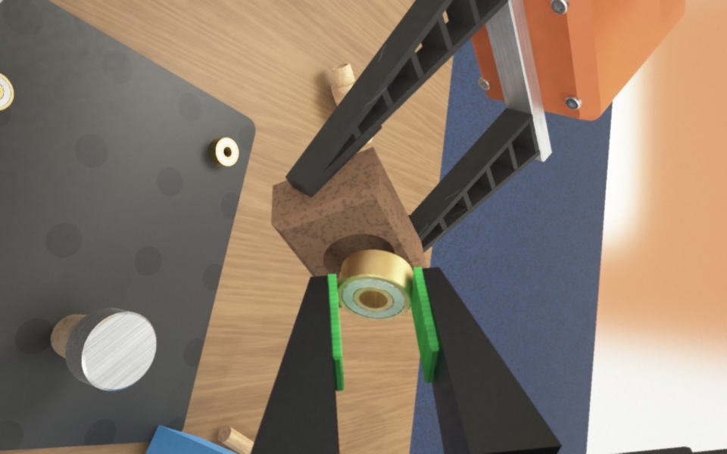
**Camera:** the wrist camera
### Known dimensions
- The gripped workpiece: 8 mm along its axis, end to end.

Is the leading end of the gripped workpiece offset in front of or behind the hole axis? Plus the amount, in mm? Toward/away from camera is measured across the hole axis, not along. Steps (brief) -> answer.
Leading end at (377, 274), hole at (359, 258)
Gap along the axis ≈ 6.8 mm
Pushed straight in, it lands at (374, 253)
Its miss has a component of 2.9 px toward the viewer
Scale that way ≈ 2.53 px/mm
Offset = 2.9 / 2.53 = 1.1 mm
So: 1.1 mm in front

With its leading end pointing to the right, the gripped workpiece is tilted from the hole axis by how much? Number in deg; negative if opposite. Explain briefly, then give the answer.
Leading end at (377, 274)
10 mm back along its center line: (372, 306)
If it were straight, that would be at (381, 306)
The difference has a component of 9.8 px to the left
At about 4.24 px/mm, that's 9.8 / 4.24 = 2.3 mm
Its rear end leans asin(2.3 / 10) = 13° that way, so its leading end points to the right
So: 13

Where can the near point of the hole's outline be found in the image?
(355, 234)

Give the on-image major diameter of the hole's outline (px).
72

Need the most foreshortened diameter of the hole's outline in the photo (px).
47

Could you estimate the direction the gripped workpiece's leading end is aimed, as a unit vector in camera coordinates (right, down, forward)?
[0.14, -0.71, 0.69]
